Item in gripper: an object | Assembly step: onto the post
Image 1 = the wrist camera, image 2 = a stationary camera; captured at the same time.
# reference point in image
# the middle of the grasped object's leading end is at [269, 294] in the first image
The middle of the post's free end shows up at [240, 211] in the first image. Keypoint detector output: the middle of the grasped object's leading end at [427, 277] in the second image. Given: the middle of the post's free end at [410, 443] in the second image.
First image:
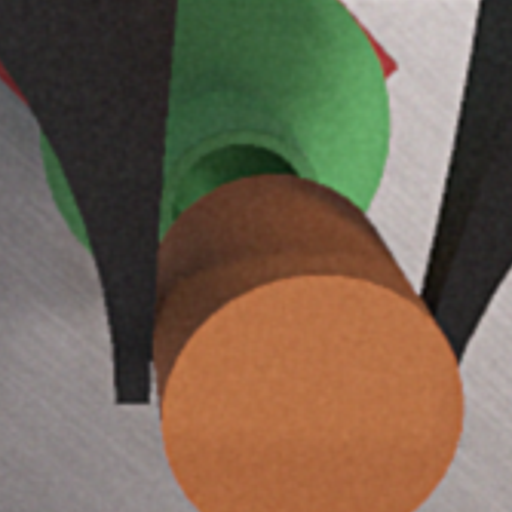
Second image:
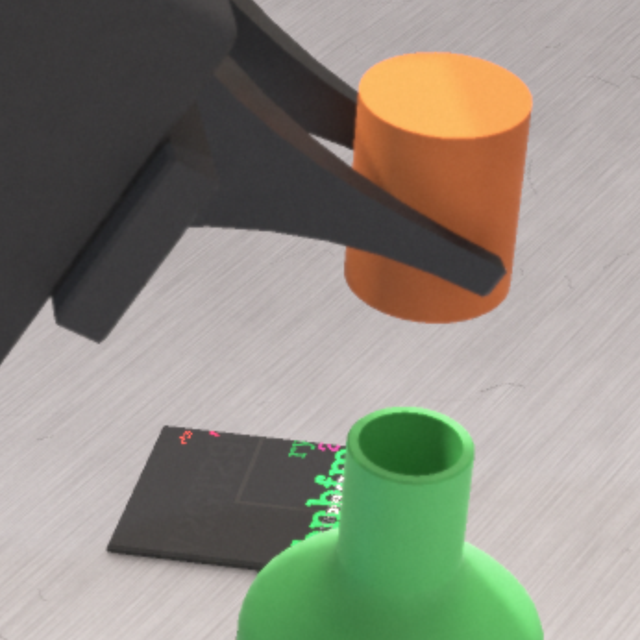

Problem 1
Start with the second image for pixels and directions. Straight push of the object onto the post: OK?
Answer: Yes. It's lined up and straight, so slide it straight on.
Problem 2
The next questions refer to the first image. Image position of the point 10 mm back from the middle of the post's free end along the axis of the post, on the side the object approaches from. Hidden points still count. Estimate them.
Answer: [250, 241]
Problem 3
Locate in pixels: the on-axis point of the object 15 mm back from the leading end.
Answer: [292, 361]
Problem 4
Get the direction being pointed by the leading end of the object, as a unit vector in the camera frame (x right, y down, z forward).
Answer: [-0.01, -0.39, 0.92]
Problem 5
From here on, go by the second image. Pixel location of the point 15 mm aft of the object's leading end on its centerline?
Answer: [437, 171]
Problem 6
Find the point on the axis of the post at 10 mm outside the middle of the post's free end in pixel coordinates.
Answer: [417, 378]
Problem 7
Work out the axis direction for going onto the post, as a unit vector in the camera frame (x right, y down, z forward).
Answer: [-0.07, 0.86, 0.51]
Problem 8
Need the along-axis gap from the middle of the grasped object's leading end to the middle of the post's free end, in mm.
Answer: 25
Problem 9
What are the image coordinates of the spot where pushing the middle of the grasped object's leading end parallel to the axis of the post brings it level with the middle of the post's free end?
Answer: [410, 443]
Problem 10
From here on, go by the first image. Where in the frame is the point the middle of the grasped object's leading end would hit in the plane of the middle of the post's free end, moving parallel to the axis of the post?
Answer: [240, 210]
